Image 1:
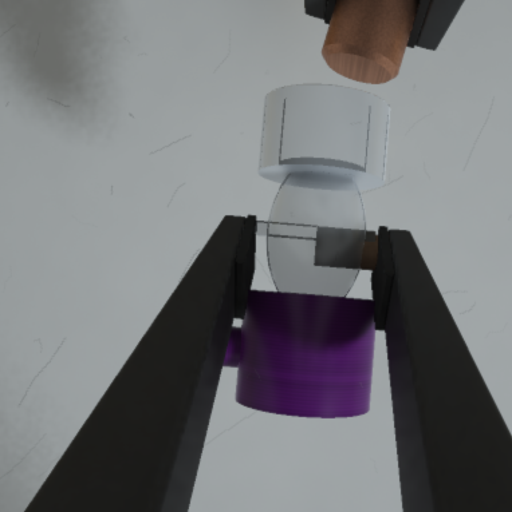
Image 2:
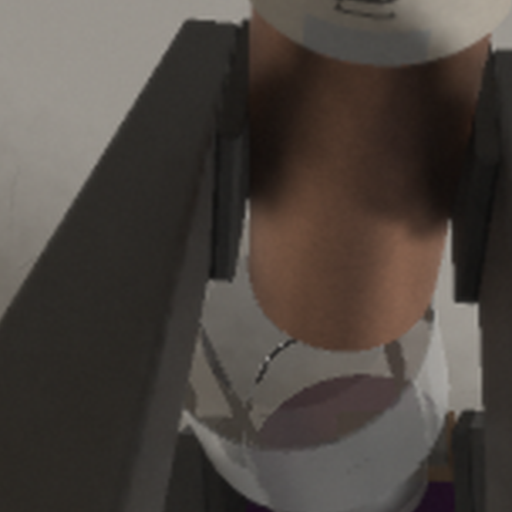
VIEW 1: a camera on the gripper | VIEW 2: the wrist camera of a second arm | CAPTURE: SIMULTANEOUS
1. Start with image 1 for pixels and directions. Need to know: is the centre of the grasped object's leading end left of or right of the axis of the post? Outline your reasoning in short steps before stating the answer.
Leading end at (327, 105), post at (357, 69)
Gap along the axis ≈ 9.6 mm
Pushed straight on, it lands at (339, 63)
Its miss has a component of 18.9 px left
Scale that way ≈ 4.62 px/mm
Offset = 18.9 / 4.62 = 4.1 mm
Answer: left
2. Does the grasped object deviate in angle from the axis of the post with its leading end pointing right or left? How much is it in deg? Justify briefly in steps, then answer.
Leading end at (327, 105)
50 mm back along its center line: (307, 337)
If it were straight, that would be at (260, 328)
The difference has a component of 47.8 px right
At about 4.72 px/mm, that's 47.8 / 4.72 = 10.1 mm
Its rear end leans asin(10.1 / 50) = 12° that way, so its leading end points left
Answer: left, 12°
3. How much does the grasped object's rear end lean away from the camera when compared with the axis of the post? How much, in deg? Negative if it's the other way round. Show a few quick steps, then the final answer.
If it were straight, the grasped object would be seen about 73° from end-on
It's seen about 72° from end-on
Its rear end leans 73 - 72 = 1° toward the camera, so its leading end points away from the camera
Answer: -1
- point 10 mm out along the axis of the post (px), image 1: (344, 112)
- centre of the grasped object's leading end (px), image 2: (295, 319)
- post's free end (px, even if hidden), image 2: (342, 273)
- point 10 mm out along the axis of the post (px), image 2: (336, 323)
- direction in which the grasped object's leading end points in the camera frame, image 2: [-0.14, -0.58, -0.80]
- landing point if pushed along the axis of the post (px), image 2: (298, 271)
